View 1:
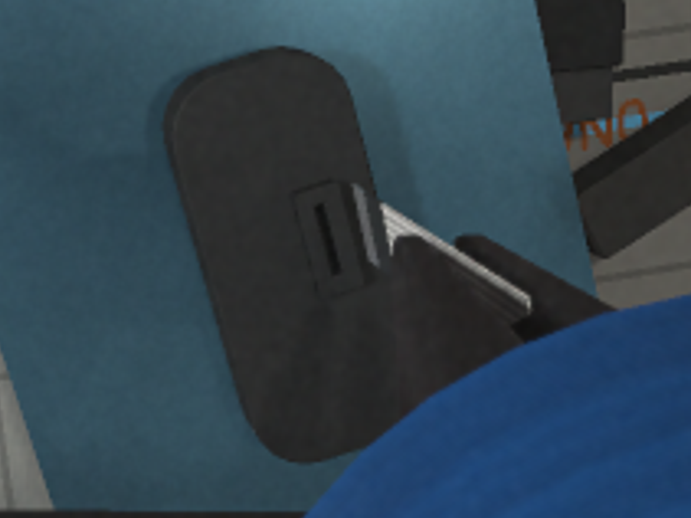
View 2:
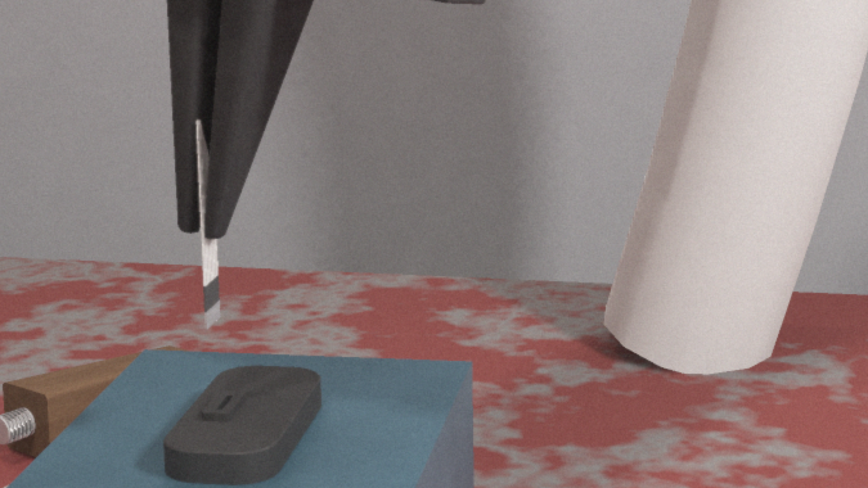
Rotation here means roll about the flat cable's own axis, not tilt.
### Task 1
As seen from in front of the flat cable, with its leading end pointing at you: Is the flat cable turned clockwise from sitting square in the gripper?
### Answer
yes
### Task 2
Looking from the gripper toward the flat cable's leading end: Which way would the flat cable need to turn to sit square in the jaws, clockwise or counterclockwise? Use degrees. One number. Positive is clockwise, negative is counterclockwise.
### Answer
14
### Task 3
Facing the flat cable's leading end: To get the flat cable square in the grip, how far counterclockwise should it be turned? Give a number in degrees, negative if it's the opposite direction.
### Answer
14
